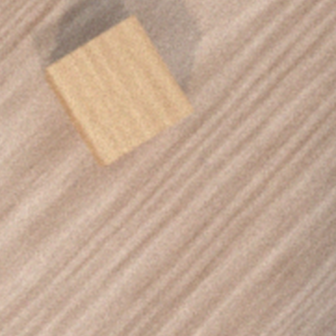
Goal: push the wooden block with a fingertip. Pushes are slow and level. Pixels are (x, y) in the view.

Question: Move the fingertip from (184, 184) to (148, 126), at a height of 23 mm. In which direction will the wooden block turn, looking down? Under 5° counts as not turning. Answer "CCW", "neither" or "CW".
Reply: neither
